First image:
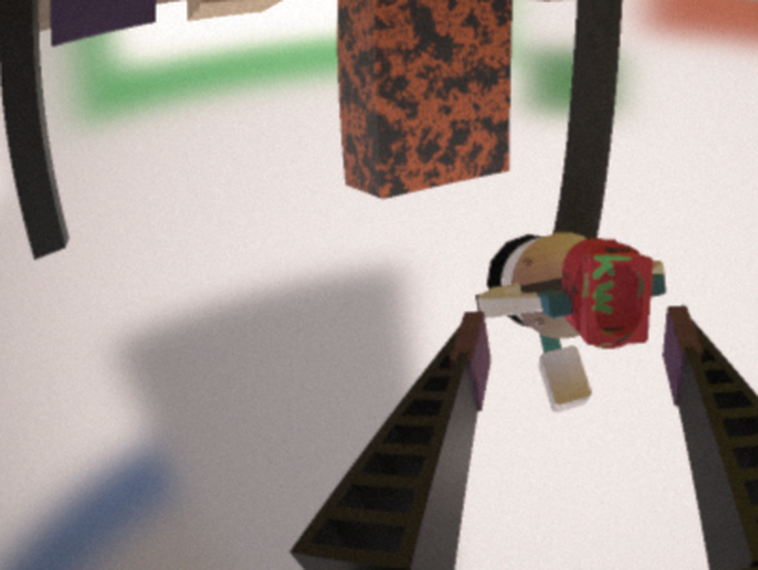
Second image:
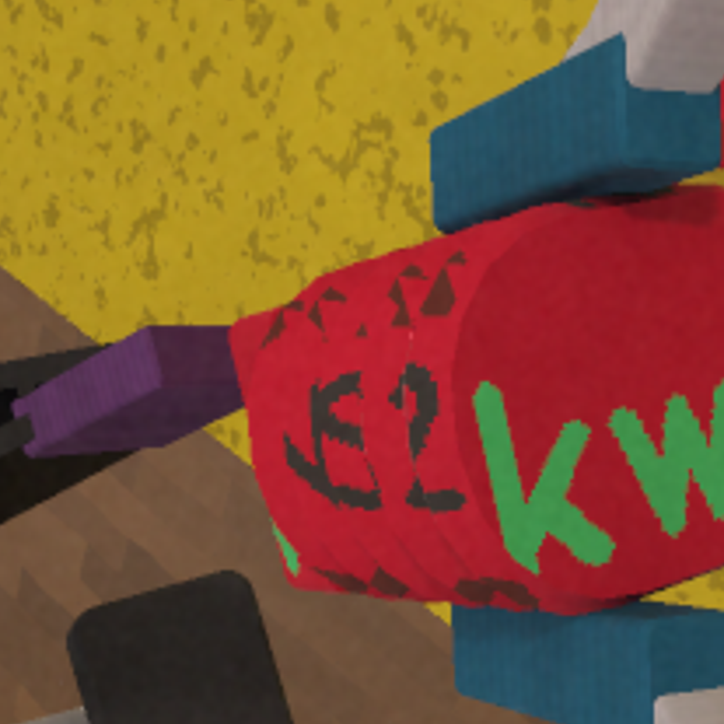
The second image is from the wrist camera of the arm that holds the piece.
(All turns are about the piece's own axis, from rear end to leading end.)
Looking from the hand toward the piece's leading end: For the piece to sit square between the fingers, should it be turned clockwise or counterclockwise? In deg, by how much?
11° clockwise

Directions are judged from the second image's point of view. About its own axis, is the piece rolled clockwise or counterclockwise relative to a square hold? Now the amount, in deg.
11° counterclockwise
